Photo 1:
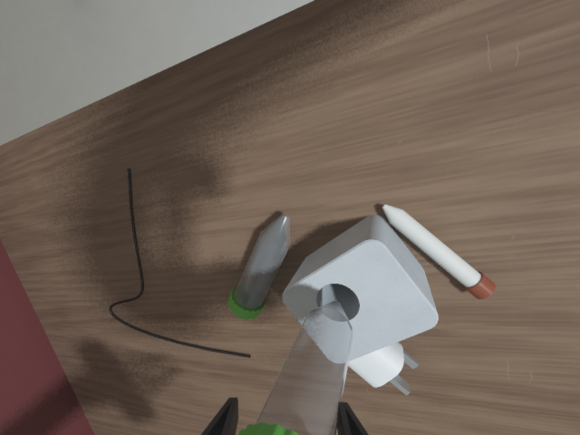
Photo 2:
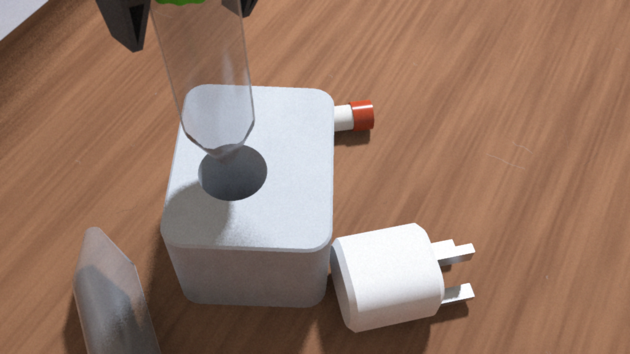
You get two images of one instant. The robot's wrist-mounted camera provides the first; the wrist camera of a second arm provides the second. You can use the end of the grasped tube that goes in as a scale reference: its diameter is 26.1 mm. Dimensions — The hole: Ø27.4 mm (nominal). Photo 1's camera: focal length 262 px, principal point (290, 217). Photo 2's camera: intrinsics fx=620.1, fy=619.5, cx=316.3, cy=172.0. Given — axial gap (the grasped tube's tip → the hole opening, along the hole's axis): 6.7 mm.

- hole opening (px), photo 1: (337, 302)
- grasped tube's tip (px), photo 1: (335, 305)
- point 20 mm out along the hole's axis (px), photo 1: (331, 323)
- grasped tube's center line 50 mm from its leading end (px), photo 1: (315, 368)
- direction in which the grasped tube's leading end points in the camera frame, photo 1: [0.34, -0.24, 0.91]
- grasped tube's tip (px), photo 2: (226, 158)
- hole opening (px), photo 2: (232, 171)
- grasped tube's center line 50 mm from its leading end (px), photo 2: (207, 67)
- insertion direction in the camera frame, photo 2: [-0.03, 0.56, 0.83]
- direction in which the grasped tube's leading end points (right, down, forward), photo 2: [0.00, 0.57, 0.82]
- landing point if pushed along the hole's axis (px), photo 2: (228, 167)
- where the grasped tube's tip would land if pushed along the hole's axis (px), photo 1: (337, 299)
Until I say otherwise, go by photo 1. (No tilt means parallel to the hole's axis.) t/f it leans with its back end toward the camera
true
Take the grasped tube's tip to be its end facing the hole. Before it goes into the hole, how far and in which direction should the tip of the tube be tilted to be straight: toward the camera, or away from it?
2° toward the camera
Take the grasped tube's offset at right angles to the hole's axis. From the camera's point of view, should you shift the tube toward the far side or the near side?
The far side
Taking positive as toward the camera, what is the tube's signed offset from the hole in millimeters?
+2 mm
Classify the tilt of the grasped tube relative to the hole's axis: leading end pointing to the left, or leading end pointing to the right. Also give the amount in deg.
right, 1°
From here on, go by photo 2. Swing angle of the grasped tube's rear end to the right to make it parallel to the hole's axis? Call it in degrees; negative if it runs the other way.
2
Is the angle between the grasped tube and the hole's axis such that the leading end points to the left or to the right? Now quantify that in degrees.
right, 2°
